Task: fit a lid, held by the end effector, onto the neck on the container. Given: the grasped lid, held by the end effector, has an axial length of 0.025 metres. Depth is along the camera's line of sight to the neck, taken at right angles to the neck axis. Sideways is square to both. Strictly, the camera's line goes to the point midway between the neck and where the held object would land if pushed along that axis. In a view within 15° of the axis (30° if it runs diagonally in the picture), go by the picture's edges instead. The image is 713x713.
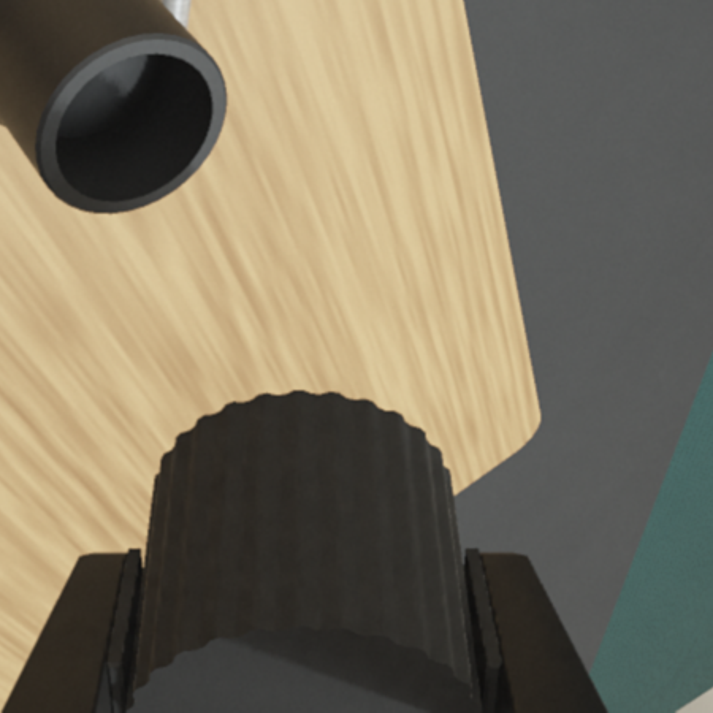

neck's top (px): [136, 130]
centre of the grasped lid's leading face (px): [302, 497]
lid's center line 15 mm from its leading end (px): [303, 630]
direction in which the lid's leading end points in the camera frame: [0.00, -0.65, 0.76]
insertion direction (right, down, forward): [-0.51, -0.63, 0.58]
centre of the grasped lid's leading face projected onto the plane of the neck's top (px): [142, 273]
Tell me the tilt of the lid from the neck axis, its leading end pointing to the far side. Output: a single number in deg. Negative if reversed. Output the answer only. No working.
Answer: +19
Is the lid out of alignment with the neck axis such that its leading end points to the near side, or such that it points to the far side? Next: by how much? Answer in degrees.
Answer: 19 degrees to the far side
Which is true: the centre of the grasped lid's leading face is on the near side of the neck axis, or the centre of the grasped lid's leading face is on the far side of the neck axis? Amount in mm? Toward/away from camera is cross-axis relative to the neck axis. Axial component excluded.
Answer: 17.7 mm to the far side
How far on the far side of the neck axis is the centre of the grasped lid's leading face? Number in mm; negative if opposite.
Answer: +17.7
